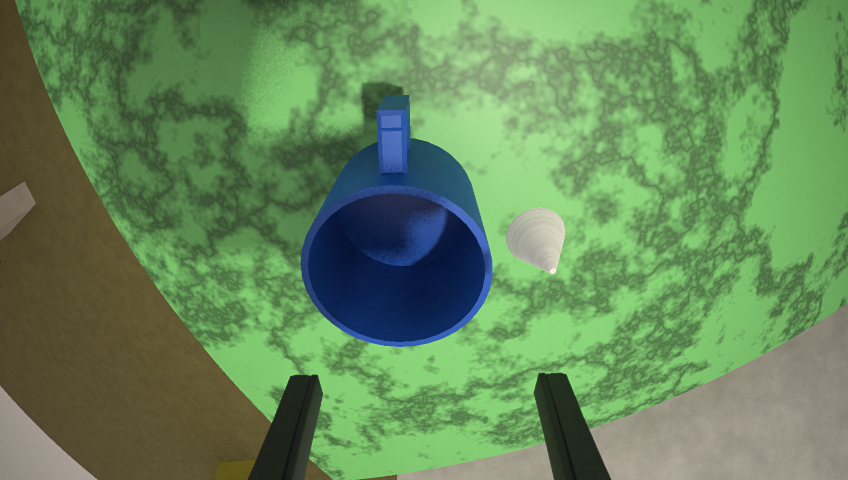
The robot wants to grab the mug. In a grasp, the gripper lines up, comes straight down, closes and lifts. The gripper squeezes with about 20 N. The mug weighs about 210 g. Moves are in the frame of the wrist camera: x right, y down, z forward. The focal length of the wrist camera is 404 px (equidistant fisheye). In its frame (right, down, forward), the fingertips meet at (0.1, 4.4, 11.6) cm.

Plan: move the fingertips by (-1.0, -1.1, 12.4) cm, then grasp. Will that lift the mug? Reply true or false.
false
